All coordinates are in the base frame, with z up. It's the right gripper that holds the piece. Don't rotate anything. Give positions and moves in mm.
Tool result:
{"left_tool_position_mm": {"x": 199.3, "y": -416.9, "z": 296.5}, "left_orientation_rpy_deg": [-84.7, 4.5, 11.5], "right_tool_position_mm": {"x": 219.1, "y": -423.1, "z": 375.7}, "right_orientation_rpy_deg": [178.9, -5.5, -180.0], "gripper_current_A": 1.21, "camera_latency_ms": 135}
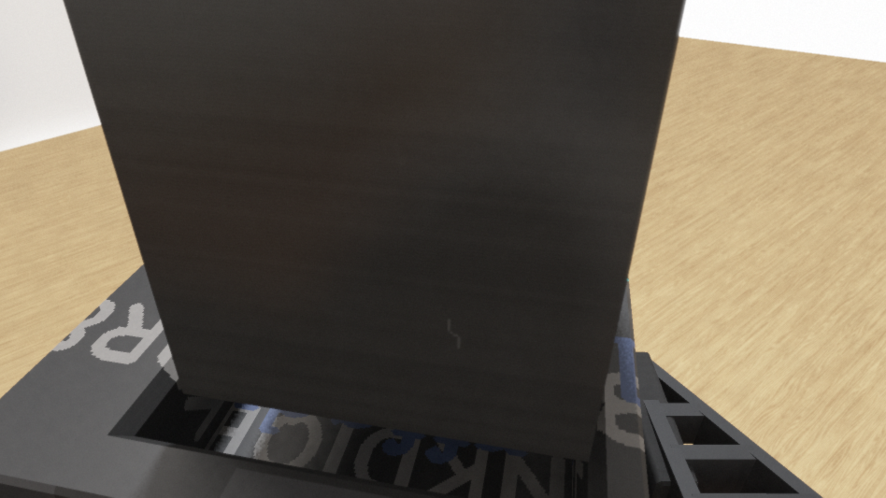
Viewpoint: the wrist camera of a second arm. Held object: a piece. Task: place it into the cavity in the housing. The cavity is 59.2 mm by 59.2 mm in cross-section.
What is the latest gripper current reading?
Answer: 1.21 A
